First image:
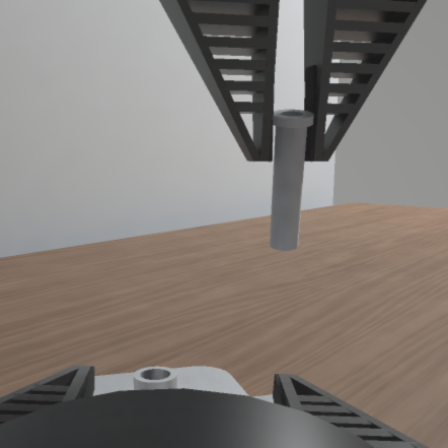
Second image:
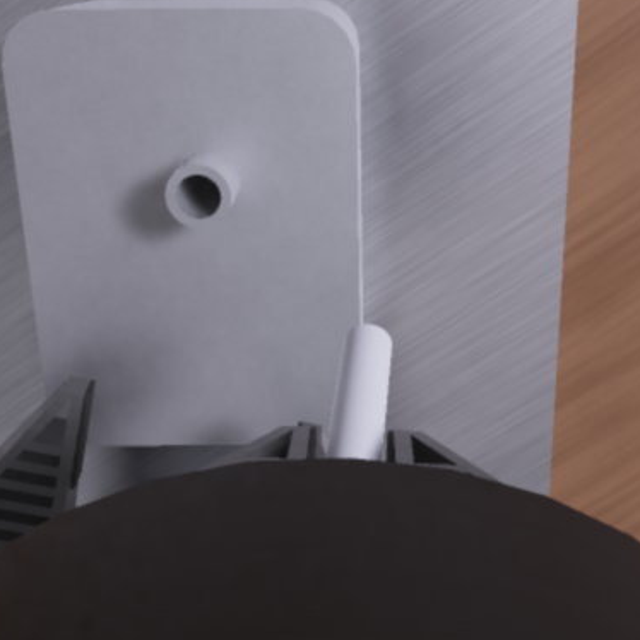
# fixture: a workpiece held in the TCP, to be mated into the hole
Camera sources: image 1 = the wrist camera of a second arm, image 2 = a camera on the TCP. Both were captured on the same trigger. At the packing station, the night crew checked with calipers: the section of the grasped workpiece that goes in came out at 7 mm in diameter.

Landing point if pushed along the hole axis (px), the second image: (368, 267)
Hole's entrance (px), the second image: (198, 196)
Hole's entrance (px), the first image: (155, 374)
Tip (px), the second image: (367, 343)
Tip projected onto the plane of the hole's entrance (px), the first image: (279, 381)
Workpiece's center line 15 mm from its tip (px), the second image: (359, 412)
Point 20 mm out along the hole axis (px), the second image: (176, 228)
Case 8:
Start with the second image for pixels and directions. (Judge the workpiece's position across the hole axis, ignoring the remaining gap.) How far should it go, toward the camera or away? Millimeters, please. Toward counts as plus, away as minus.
+3 mm
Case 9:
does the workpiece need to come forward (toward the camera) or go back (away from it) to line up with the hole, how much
forward, 3 mm
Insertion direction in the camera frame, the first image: [0.00, 0.98, 0.21]
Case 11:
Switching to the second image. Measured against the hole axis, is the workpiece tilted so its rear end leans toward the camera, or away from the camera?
Away
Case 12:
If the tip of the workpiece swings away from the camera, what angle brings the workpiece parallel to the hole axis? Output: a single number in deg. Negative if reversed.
+15
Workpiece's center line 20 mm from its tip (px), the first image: (288, 165)
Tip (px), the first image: (283, 245)
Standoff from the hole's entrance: 35 mm
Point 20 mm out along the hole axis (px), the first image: (154, 300)
